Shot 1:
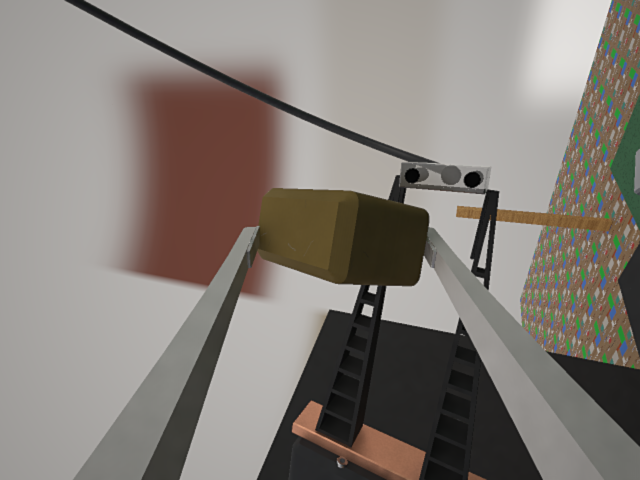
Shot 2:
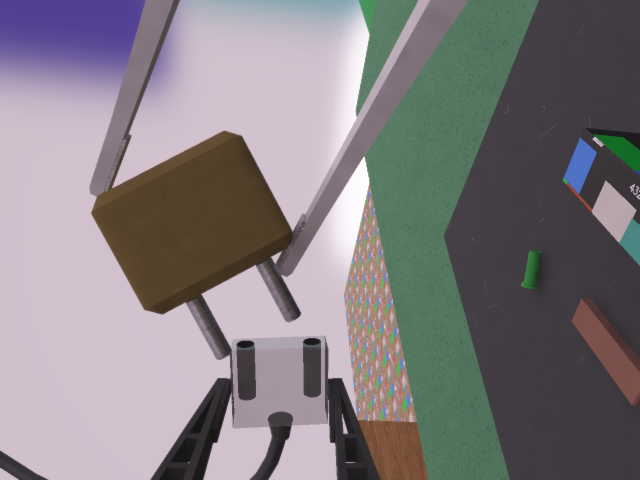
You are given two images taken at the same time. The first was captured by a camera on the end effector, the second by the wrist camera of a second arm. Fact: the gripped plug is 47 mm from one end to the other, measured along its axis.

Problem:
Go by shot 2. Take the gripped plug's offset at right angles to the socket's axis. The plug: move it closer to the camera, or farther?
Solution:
Farther
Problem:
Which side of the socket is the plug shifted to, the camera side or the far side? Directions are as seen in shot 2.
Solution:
The camera side, 21.3 mm.
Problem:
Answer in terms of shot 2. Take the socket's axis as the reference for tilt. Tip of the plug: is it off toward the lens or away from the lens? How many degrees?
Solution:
Toward the lens, 13°
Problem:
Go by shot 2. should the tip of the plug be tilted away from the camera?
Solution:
yes
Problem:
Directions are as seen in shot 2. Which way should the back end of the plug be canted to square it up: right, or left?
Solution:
It should be canted right.
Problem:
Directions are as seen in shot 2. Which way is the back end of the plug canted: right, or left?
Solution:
It's canted left.
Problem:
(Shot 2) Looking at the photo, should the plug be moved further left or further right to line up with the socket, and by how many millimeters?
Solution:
Further right, 5.0 mm
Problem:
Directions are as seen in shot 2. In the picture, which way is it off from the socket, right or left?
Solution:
left
